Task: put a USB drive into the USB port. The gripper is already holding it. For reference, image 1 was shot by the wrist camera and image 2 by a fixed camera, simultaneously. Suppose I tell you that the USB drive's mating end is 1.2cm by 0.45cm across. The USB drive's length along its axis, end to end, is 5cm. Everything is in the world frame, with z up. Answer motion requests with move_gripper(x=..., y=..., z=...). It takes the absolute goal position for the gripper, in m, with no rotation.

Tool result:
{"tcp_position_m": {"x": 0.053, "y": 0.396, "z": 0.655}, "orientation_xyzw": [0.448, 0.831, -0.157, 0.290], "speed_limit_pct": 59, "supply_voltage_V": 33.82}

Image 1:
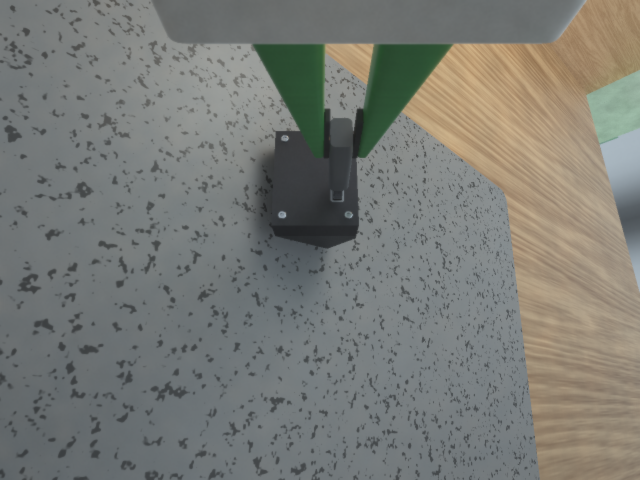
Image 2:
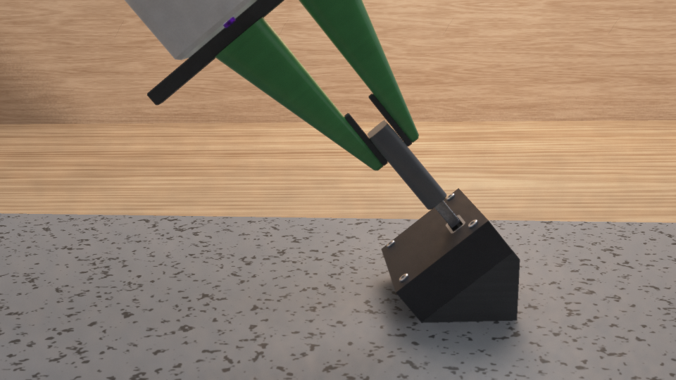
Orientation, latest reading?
[0.448, 0.831, -0.157, 0.290]
